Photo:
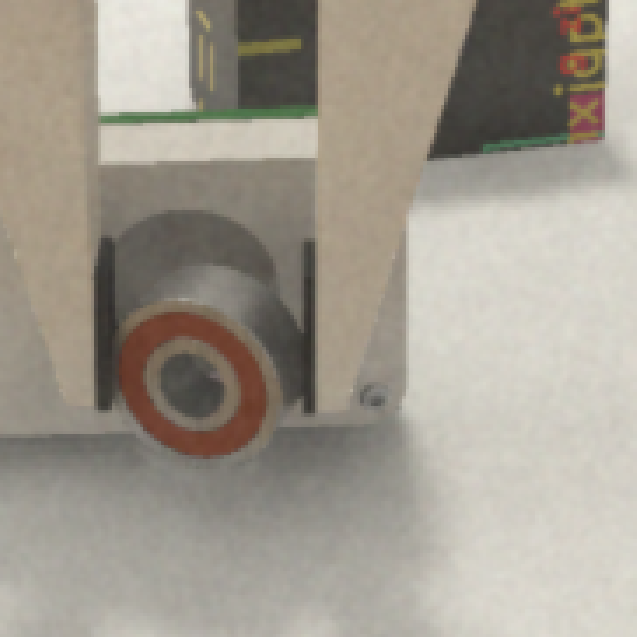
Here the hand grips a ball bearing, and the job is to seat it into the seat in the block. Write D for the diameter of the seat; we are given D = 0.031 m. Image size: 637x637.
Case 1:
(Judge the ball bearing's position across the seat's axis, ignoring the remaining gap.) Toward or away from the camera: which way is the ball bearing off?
Away from the camera

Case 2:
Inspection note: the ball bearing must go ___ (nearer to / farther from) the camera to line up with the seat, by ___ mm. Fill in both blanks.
Nearer to, 4 mm

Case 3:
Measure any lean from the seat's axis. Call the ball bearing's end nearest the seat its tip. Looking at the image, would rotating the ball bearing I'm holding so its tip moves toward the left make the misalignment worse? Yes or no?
No

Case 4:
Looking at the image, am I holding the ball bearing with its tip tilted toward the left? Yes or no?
No

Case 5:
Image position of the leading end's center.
[221, 349]

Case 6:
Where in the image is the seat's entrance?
[186, 293]

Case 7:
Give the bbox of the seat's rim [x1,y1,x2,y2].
[94, 209, 279, 376]

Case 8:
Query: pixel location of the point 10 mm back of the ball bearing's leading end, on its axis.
[198, 377]

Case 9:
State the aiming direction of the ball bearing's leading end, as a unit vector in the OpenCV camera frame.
[0.38, -0.30, 0.87]

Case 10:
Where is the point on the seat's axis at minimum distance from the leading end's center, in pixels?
[188, 328]
